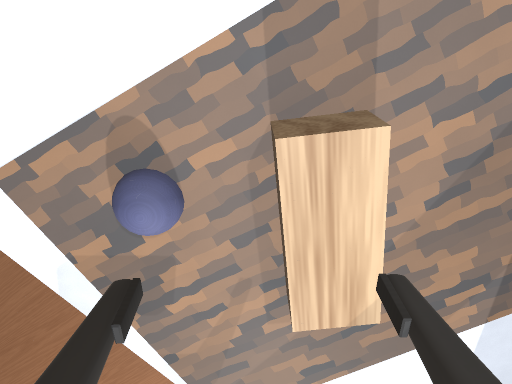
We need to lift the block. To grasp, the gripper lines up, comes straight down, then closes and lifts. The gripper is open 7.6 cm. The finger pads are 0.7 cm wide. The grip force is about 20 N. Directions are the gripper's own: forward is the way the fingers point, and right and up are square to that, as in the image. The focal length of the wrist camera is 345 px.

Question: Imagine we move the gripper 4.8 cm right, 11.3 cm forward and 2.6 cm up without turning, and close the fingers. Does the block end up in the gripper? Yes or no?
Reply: No

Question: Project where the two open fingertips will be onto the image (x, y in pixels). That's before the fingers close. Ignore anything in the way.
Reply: (270, 120) and (398, 119)

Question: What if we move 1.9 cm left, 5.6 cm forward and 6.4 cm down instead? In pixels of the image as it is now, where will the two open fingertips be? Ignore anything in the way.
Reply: (152, 310) and (291, 307)

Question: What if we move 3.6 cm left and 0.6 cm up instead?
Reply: (23, 273) and (266, 269)

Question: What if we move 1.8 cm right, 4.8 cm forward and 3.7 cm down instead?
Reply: (217, 280) and (369, 277)

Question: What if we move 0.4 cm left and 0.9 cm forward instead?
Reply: (138, 269) and (358, 265)
